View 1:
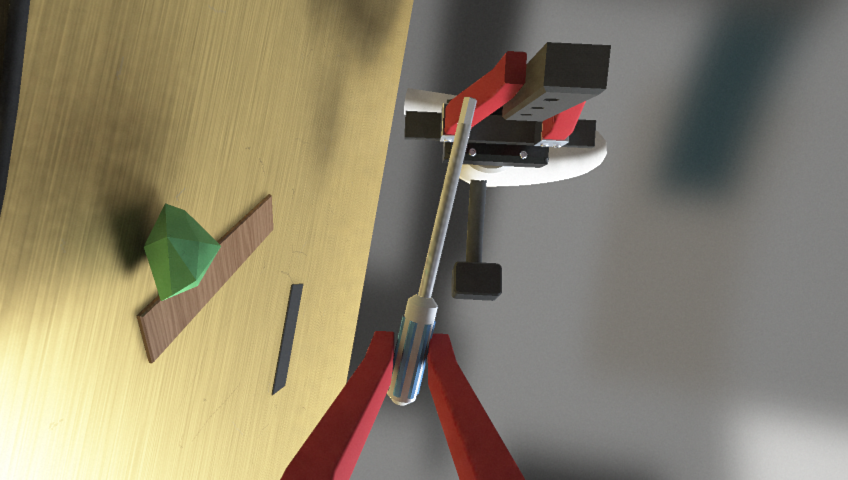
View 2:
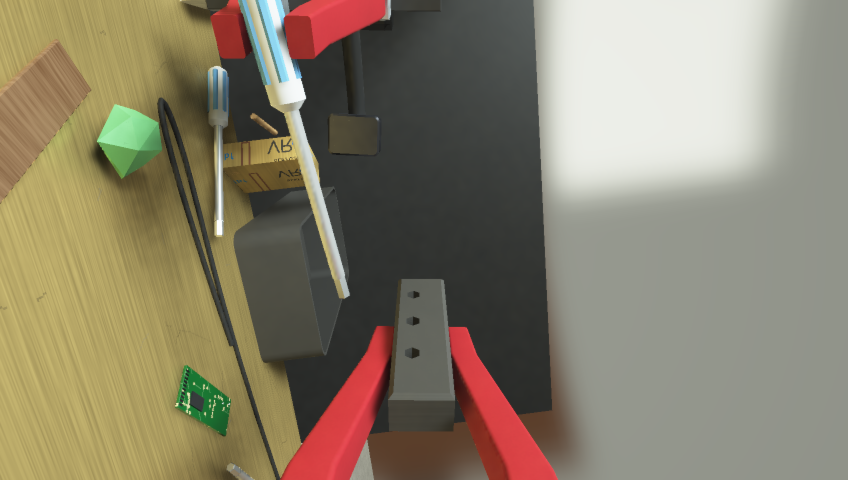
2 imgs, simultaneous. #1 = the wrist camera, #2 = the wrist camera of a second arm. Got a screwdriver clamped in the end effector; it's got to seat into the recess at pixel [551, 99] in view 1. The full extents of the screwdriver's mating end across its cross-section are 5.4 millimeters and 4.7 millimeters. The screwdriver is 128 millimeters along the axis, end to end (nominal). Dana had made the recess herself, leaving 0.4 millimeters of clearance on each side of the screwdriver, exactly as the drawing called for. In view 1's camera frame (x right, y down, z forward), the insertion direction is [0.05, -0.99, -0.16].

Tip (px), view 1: (470, 98)
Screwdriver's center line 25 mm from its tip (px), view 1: (455, 162)
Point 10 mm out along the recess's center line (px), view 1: (548, 126)
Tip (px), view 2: (344, 295)
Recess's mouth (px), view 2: (413, 294)
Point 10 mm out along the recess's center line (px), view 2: (413, 275)
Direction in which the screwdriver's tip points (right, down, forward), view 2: [0.17, 0.88, 0.44]
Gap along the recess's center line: 0.5 mm
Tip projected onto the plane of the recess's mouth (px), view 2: (344, 296)
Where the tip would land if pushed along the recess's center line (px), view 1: (470, 97)
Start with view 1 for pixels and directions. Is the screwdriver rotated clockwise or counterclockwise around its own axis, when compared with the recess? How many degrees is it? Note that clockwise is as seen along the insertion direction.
Hard to tell from this view: probably between 1 degree counterclockwise and 34 degrees counterclockwise. A closer look or another angle would help.
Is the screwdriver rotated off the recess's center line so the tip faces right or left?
Right
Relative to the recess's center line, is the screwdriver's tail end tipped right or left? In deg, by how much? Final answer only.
10 degrees left
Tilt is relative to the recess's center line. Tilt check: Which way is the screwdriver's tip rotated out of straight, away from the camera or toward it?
The tip is rotated 2° away from the camera.
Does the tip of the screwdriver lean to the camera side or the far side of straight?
It leans to the far side, by 2°.
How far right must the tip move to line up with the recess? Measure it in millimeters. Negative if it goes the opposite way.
30.4
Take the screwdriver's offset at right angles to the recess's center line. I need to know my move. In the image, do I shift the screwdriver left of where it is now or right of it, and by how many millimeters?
Right of it, 30.4 mm
